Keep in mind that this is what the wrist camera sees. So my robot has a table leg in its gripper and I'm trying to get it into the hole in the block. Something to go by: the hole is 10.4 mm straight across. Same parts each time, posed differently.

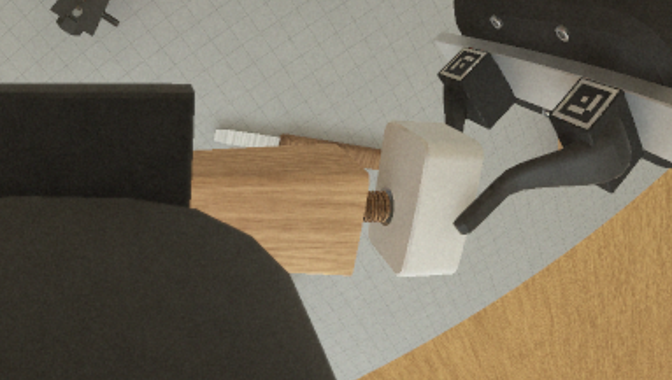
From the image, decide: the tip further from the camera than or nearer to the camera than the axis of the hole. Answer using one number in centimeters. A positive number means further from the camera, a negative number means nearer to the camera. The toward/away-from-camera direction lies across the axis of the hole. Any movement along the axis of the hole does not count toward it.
0.0
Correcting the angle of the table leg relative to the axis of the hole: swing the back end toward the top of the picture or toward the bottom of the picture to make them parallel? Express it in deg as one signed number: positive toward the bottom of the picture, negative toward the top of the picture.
0
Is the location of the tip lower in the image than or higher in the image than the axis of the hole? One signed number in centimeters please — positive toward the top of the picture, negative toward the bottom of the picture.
0.0

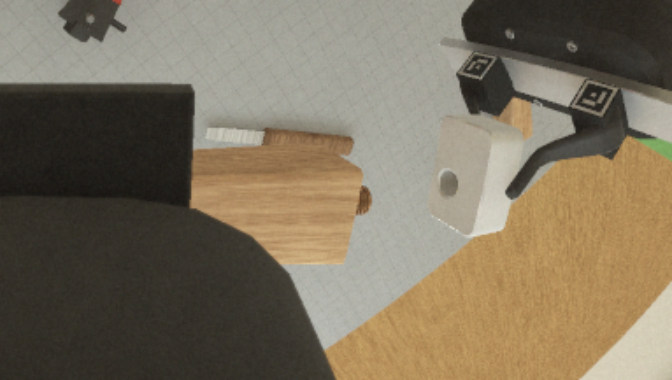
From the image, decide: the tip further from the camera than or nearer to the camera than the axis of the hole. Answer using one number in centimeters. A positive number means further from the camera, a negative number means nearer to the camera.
-0.4
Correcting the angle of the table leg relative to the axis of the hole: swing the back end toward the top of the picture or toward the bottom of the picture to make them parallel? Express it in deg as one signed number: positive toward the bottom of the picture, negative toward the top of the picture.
4
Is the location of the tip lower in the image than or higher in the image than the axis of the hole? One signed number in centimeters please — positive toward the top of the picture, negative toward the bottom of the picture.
-0.2

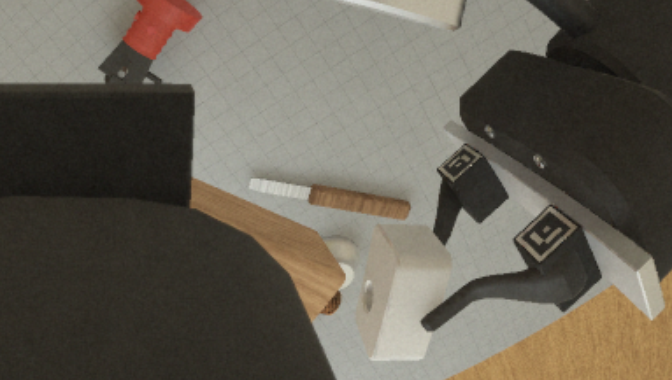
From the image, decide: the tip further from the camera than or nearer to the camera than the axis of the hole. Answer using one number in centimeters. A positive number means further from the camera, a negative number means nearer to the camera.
-0.5
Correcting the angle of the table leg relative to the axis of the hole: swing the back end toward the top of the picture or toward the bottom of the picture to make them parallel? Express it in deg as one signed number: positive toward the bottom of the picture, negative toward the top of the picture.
19
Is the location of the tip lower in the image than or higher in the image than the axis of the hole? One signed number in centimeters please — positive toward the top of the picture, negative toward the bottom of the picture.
-0.2

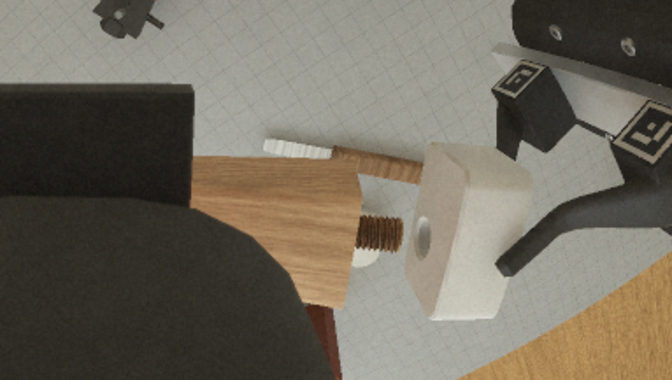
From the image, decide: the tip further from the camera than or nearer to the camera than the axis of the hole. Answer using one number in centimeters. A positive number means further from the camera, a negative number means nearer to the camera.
-0.2
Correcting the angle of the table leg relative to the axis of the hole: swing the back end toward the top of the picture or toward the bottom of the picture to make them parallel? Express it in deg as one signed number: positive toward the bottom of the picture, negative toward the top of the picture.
3
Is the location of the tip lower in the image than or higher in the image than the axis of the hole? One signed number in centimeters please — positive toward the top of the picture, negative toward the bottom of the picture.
0.1

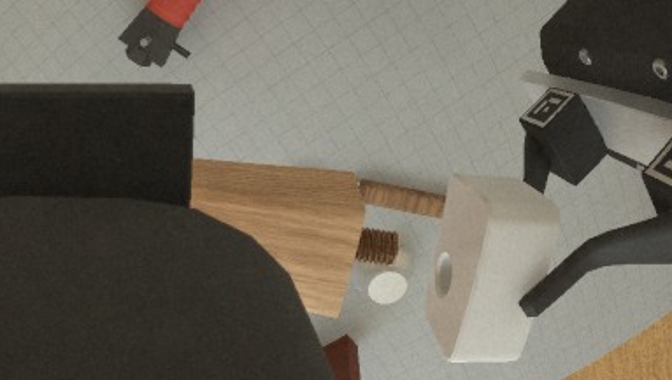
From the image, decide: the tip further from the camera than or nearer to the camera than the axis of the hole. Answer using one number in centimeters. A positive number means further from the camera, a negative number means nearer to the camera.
1.1
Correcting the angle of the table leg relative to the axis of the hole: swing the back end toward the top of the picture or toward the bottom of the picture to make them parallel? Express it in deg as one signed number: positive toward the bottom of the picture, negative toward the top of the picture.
5
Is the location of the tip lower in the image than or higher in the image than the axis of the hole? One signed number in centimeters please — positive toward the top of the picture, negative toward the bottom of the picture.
0.7

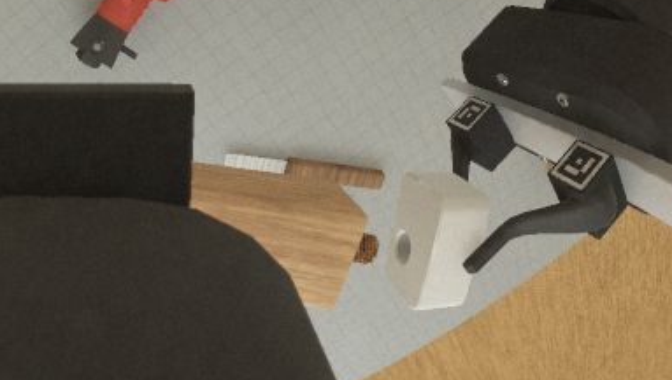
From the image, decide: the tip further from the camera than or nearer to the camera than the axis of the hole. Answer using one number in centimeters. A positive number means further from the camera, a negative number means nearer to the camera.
-1.2
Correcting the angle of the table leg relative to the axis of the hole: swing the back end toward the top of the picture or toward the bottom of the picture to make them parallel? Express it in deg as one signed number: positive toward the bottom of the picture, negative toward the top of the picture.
11
